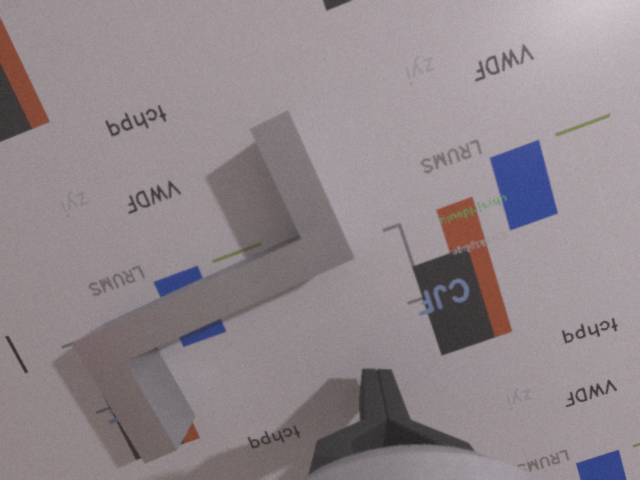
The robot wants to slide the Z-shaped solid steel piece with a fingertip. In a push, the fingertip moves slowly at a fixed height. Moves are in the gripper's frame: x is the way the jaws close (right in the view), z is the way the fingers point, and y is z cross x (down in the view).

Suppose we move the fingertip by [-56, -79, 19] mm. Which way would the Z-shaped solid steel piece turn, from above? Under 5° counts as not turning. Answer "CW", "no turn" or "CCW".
CCW

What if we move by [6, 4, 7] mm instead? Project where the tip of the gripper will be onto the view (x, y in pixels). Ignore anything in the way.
[385, 379]
